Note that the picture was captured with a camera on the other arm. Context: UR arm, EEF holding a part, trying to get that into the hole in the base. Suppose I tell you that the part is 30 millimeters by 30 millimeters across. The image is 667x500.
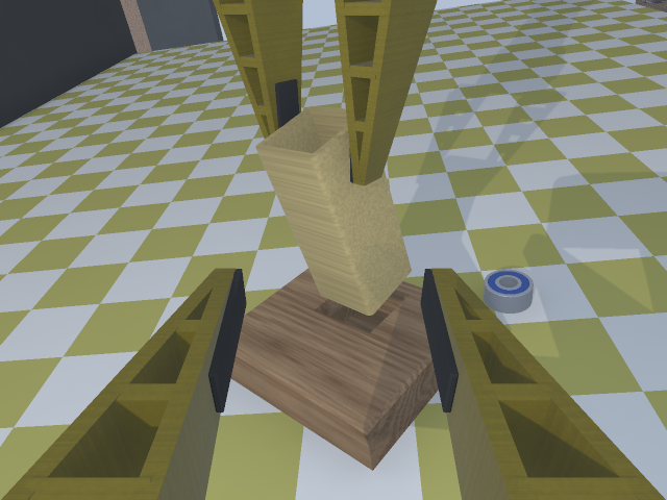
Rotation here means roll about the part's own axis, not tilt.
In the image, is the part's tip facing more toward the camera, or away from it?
Away
